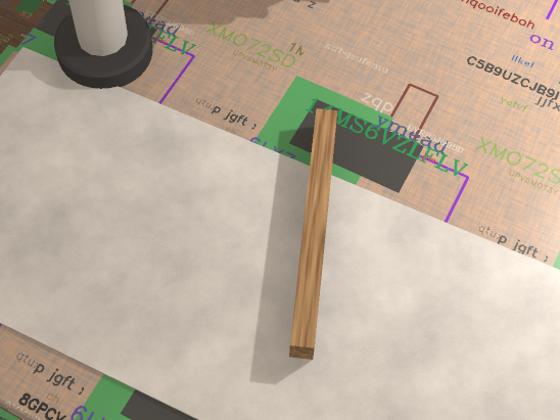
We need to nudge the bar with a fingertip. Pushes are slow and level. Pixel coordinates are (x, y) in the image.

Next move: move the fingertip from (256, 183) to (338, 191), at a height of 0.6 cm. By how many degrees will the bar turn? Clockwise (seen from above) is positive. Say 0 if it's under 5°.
17

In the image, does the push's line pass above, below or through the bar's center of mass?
Above it

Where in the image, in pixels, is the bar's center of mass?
(314, 227)

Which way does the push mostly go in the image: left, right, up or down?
right
